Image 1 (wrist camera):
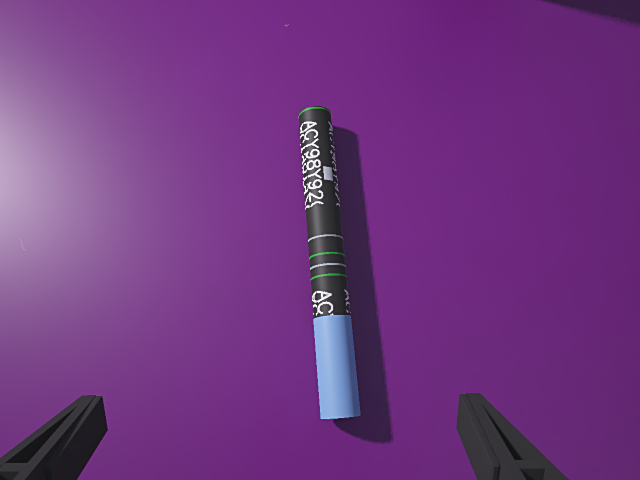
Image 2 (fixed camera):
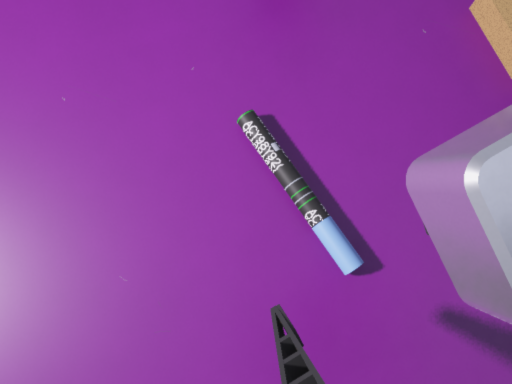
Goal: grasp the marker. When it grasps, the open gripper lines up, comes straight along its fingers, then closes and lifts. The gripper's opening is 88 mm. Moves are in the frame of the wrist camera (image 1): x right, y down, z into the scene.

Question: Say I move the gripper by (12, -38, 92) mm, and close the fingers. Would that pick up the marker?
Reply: Yes.

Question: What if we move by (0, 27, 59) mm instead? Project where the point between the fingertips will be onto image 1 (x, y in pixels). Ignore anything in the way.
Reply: (294, 428)

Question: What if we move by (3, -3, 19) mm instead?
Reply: (297, 379)

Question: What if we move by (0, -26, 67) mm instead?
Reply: (295, 282)

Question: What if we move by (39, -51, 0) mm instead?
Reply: (435, 209)
